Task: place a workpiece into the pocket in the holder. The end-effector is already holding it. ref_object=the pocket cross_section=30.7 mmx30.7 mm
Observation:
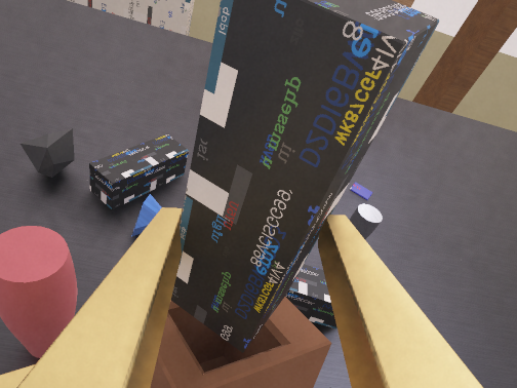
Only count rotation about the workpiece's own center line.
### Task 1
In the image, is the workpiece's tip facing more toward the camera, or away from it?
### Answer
away

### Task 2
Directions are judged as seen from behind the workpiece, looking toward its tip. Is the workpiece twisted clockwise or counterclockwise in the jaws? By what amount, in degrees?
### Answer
31° clockwise

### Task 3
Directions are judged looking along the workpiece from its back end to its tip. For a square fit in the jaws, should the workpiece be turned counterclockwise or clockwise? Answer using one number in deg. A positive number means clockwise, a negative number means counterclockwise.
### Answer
-31

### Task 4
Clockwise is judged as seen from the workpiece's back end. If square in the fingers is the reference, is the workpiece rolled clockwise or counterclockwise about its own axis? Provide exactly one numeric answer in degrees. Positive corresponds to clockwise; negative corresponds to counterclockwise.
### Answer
31
